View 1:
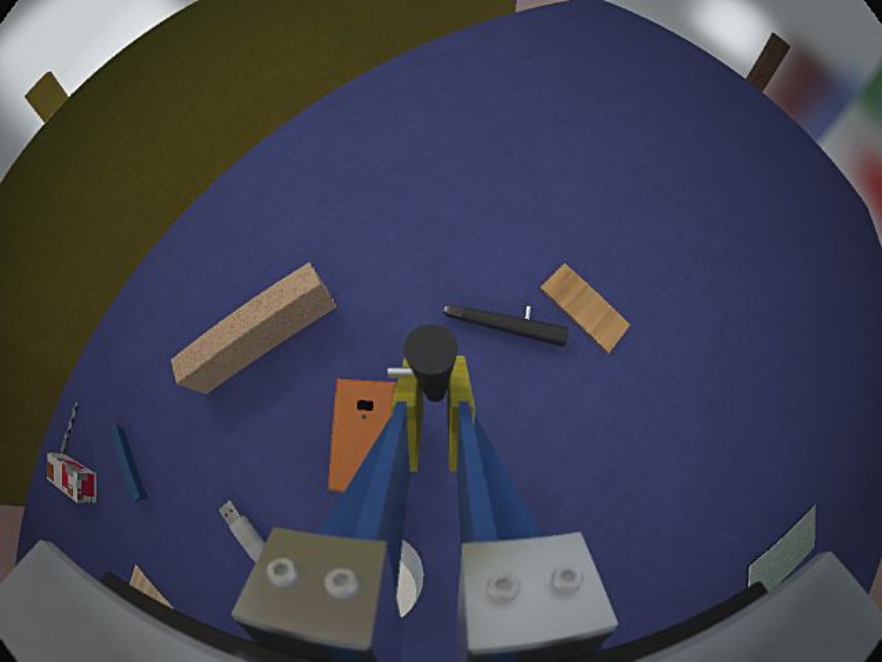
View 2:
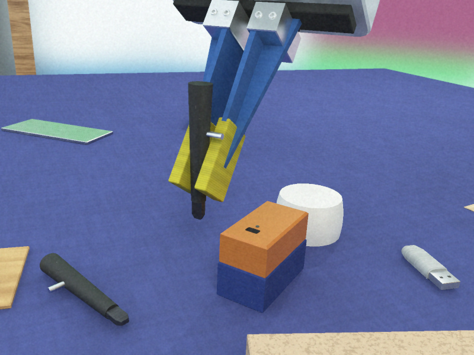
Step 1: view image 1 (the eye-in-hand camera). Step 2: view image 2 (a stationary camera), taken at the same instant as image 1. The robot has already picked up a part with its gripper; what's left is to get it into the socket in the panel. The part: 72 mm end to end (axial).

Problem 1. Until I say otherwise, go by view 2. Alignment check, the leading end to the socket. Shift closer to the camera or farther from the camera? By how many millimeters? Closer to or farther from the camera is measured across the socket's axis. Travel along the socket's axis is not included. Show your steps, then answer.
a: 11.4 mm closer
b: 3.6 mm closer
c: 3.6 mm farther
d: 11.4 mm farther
View 2: leading end at (198, 218), socket at (252, 230)
View 1: leading end at (435, 396), socket at (365, 405)
Let g be the gap along the axis, d the offset away from view 2's camera, and s the offset to the right in view 2
s ≈ -29.0 mm
In view 2 it looks 4.6 mm out along the axis: 0.89 g + 0.46 d + 0.03 s = 4.6
In view 1 it looks -24.7 mm out along the axis: 0.25 g - 0.8 d + 0.54 s = -24.7
Solving: g = 0.3 mm, d = 11.4 mm
Answer: a
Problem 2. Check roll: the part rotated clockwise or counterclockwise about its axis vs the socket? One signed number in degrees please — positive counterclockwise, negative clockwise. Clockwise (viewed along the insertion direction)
+2
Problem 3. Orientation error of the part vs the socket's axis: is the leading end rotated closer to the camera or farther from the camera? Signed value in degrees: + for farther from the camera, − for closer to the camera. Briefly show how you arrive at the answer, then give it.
If it were straight, the part would be seen about 64° from end-on
It's seen about 64° from end-on
Its tail end leans 64 - 64 = 0°
Answer: 0
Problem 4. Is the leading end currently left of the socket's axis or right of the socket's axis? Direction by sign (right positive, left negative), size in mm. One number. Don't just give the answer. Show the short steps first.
Leading end at (198, 218), socket at (252, 230)
Gap along the axis ≈ 0.3 mm
Pushed straight in, it lands at (198, 218)
Its miss has a component of 54.9 px left
Scale that way ≈ 1.89 px/mm
Offset = 54.9 / 1.89 = 29.0 mm
Answer: -29.0
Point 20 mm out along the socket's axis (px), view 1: (353, 398)
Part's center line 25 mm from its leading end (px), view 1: (434, 386)
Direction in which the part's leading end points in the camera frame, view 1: [0.00, 0.34, 0.94]
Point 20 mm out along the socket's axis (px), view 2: (255, 195)
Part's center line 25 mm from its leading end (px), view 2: (199, 174)
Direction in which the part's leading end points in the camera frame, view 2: [-0.05, 0.93, 0.36]
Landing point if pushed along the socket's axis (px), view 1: (435, 396)
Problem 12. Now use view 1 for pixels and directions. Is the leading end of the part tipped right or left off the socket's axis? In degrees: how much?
0°
